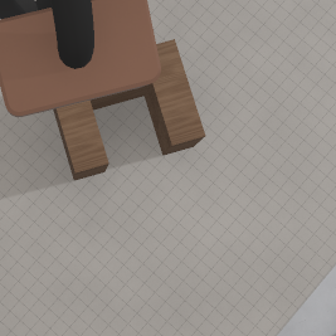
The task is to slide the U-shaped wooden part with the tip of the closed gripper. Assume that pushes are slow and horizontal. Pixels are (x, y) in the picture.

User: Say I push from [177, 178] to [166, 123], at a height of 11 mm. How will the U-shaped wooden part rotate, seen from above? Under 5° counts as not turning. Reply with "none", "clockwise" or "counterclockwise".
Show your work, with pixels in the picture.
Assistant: In the picture, it goes mostly up.
The center of mass is at [120, 104].
The push's line passes right of the center of mass.
Pushing up, right of the center of mass, turns it counterclockwise.
Answer: counterclockwise
